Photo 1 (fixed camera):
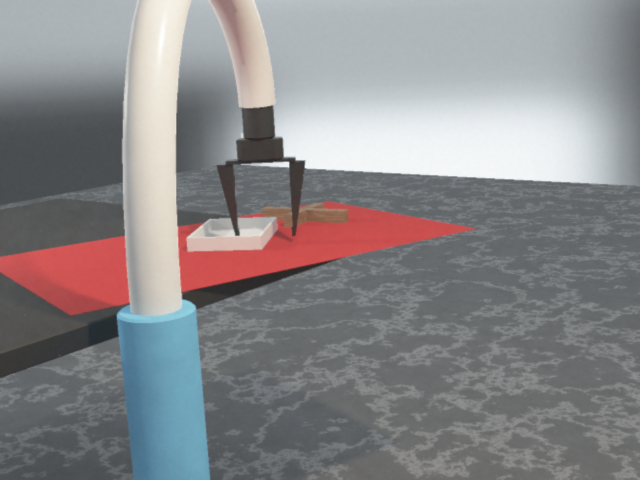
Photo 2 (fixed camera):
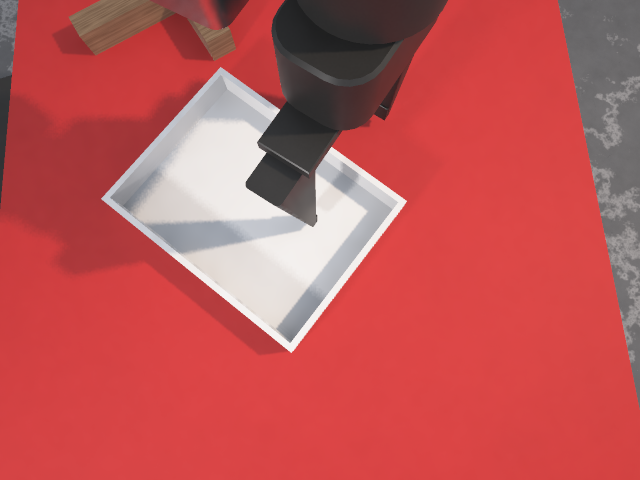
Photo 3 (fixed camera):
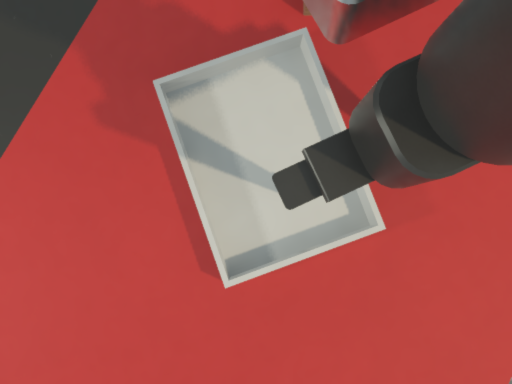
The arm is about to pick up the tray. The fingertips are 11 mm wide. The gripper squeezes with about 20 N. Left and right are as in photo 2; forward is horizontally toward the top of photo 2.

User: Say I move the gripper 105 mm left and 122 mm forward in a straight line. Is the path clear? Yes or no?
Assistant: No
